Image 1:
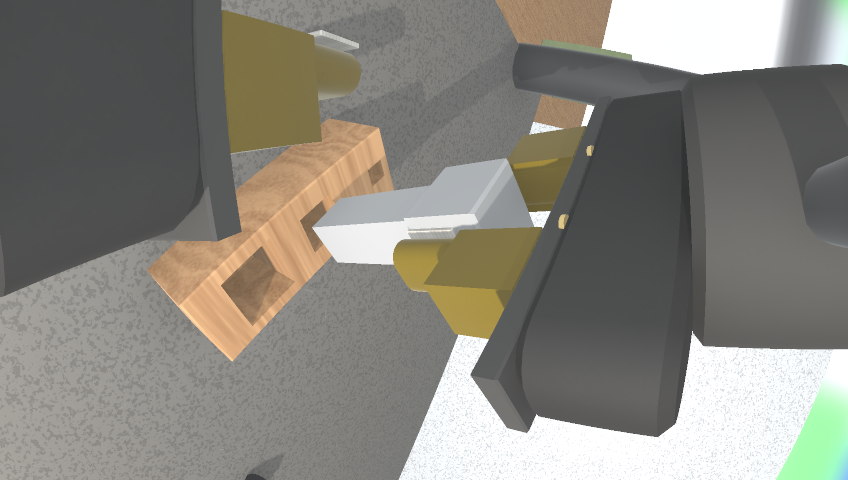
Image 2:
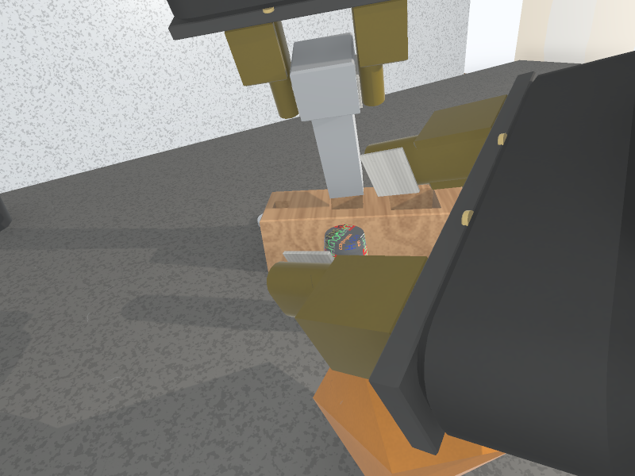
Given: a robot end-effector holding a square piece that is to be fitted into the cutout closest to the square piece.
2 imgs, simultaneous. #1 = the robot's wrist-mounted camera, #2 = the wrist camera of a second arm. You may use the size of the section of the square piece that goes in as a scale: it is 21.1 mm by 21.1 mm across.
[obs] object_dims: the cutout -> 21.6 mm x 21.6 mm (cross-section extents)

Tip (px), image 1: (338, 230)
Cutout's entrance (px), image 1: (322, 222)
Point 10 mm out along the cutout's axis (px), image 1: (336, 228)
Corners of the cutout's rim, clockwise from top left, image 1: (299, 220), (330, 192), (343, 224), (315, 252)
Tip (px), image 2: (346, 184)
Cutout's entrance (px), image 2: (346, 201)
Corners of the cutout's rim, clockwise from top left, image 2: (330, 195), (362, 193), (363, 208), (328, 209)
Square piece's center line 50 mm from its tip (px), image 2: (334, 119)
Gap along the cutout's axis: 12.1 mm
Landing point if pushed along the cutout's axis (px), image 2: (347, 201)
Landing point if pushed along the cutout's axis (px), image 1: (321, 222)
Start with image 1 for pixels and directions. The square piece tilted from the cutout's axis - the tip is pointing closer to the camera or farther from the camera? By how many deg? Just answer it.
Farther, 16 deg
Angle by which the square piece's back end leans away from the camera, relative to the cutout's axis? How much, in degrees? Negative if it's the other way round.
-16
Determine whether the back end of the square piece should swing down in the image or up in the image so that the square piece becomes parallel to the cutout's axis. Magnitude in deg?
Down, 15 deg
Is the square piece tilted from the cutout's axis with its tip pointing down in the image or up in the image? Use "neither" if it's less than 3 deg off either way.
Down
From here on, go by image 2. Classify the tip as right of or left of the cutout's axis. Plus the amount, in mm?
Right, 0.8 mm
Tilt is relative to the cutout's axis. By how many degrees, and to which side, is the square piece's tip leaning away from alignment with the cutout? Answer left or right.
5 degrees, right
